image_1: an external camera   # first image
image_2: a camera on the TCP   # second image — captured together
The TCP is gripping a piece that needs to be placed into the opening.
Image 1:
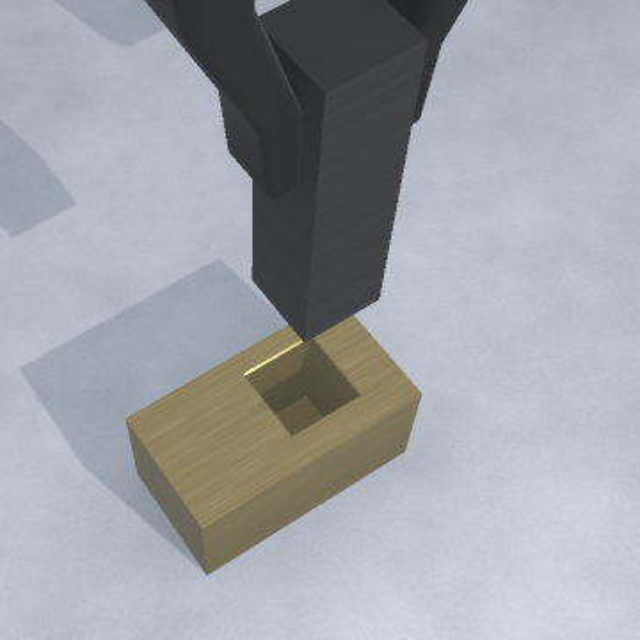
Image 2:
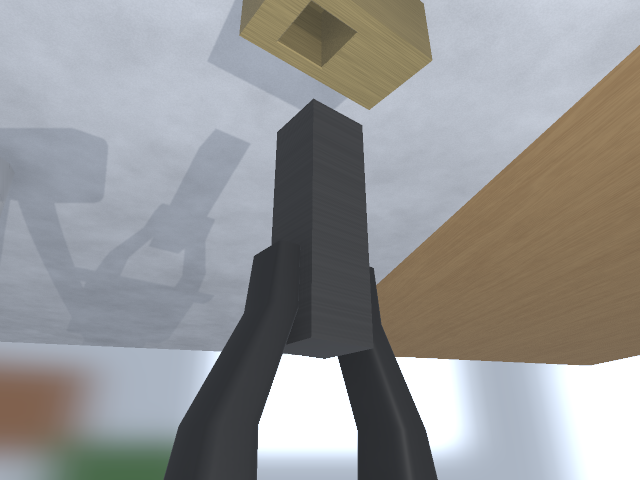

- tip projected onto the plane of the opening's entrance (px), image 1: (305, 387)
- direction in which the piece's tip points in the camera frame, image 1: [0.05, 0.47, 0.88]
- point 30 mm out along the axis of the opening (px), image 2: (317, 100)
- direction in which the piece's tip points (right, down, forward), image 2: [0.00, -0.90, 0.43]
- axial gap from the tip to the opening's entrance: 43.0 mm
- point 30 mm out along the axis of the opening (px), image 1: (308, 318)
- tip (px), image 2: (319, 128)
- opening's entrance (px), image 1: (302, 384)
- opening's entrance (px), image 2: (316, 37)
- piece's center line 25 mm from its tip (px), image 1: (322, 215)
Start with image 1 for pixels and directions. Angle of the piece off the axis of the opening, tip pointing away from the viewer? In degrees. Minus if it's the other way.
-0.3
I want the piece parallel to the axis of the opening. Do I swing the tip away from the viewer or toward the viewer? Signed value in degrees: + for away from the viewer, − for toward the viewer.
0.3
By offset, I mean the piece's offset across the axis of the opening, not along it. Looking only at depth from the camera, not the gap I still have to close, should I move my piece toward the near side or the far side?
Toward the far side.
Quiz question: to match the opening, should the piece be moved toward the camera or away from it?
Away from it
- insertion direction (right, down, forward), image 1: [0.04, 0.46, 0.89]
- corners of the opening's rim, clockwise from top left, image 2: (311, 1), (357, 33), (321, 68), (277, 41)
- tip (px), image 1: (315, 289)
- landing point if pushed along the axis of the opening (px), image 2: (318, 35)
